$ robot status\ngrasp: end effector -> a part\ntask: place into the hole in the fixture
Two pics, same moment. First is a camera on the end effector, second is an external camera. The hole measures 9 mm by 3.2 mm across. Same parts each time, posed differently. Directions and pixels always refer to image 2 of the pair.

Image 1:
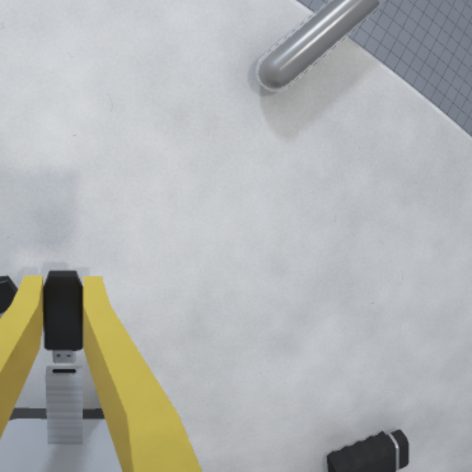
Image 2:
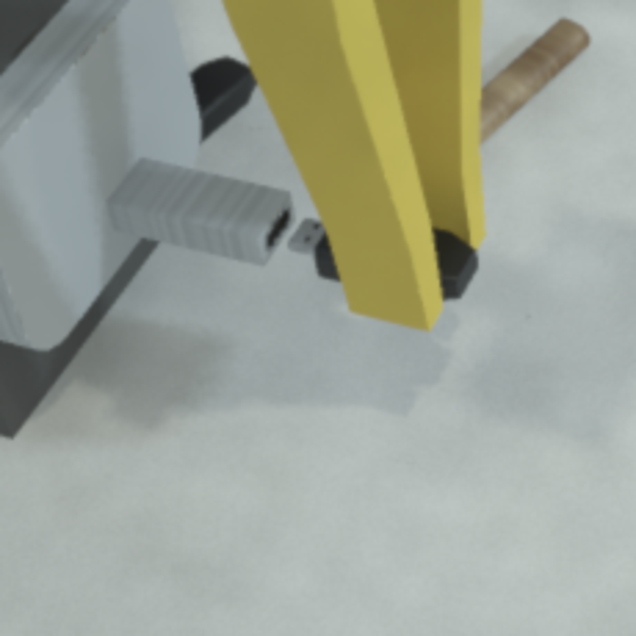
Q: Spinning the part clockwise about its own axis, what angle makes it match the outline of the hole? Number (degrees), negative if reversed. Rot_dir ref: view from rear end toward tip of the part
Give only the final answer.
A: 0
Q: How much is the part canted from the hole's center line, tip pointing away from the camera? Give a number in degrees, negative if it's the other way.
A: 0
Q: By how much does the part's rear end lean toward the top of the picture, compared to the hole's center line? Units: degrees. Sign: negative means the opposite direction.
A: 0
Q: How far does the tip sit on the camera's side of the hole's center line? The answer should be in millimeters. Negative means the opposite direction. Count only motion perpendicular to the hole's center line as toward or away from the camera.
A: 0.0
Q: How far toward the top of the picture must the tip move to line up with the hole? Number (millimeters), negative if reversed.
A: 0.0

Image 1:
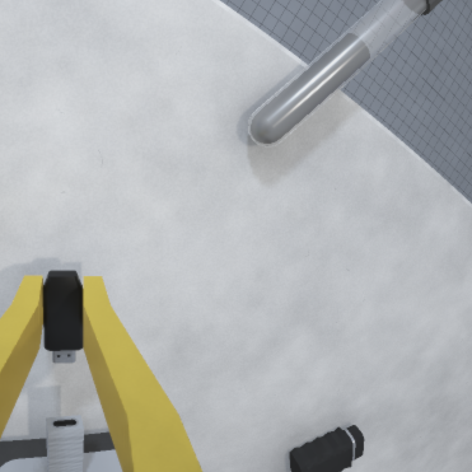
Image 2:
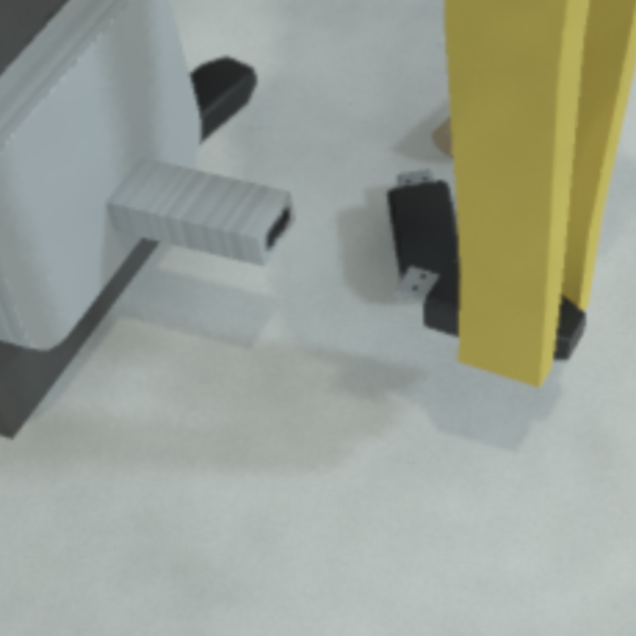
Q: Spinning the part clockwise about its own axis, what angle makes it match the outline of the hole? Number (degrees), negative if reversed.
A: -7
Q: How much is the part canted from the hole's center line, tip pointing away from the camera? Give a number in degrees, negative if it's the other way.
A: -5
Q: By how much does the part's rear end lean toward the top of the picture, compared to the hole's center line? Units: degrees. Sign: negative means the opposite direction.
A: -4
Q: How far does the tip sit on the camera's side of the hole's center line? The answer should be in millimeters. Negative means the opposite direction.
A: -4.3
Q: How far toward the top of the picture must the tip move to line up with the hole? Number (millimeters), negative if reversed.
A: 4.3

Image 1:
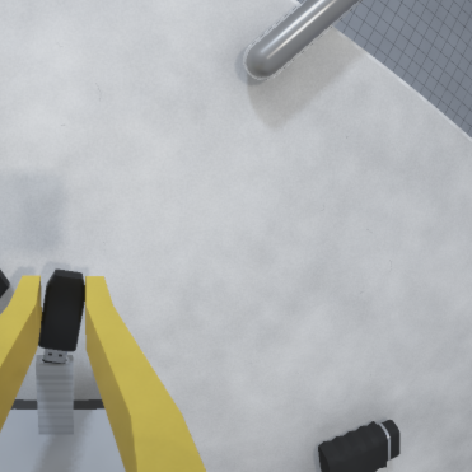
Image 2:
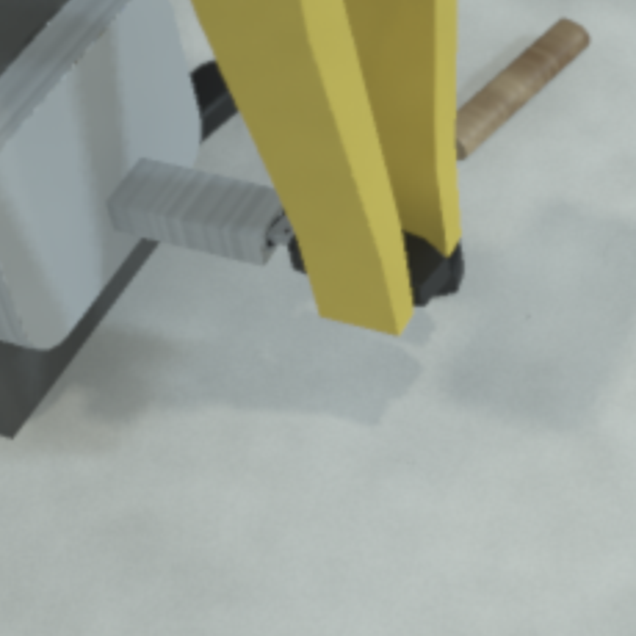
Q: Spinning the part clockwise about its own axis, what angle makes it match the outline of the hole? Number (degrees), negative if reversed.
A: -1
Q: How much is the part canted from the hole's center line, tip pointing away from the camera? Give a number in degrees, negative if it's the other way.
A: 6
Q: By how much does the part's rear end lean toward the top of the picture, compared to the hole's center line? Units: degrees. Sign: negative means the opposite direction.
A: -6
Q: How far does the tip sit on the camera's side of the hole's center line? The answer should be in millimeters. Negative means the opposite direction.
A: 1.1
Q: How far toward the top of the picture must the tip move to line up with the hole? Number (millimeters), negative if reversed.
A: -0.9

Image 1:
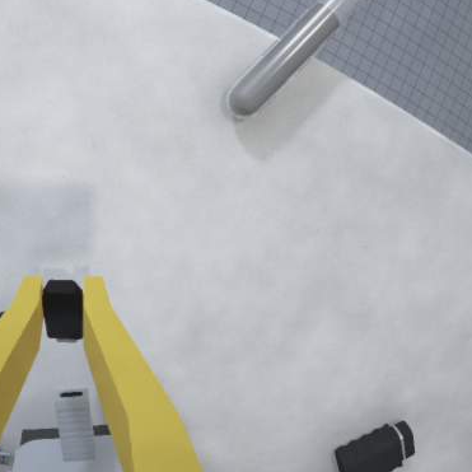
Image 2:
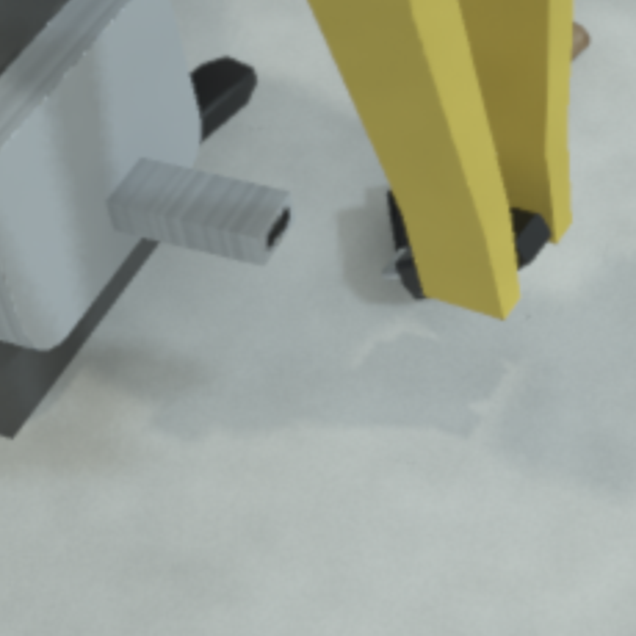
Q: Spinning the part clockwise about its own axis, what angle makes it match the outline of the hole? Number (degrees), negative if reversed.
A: -5
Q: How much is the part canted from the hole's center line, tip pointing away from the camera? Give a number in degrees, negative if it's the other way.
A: 25
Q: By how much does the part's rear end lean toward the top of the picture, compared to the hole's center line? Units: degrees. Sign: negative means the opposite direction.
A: 17
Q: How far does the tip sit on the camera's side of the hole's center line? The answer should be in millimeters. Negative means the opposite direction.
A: -0.7
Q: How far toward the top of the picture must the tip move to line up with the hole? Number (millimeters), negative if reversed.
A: 1.5

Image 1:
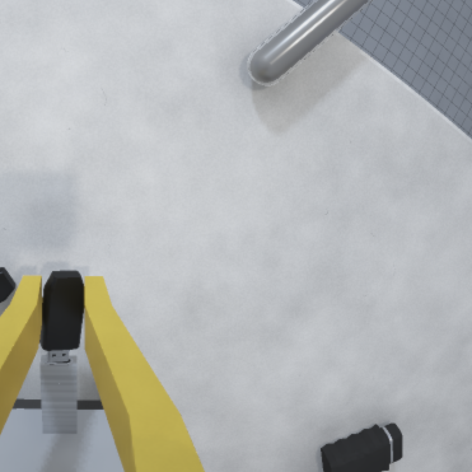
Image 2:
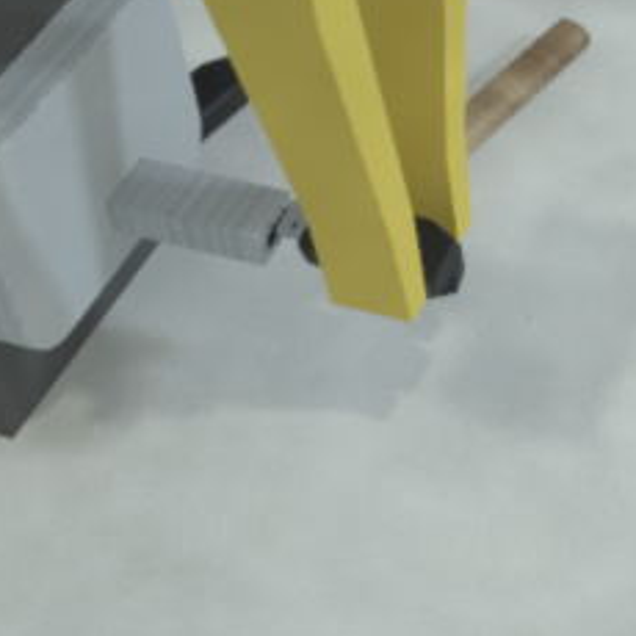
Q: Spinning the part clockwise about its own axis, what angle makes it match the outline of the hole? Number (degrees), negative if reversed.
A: 16
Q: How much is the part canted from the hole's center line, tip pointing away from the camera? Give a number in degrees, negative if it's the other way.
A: 5
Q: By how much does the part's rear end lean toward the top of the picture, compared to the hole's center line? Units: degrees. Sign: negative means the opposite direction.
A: -4
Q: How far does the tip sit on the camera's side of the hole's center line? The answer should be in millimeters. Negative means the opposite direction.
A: 2.8
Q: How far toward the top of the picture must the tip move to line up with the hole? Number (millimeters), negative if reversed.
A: -2.8
